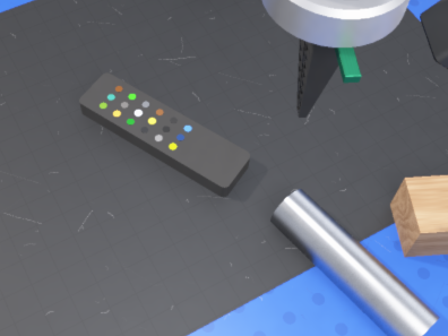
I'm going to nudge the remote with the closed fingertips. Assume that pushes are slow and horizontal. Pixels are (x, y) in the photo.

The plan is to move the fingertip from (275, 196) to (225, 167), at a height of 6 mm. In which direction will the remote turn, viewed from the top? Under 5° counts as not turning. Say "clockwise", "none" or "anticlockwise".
none
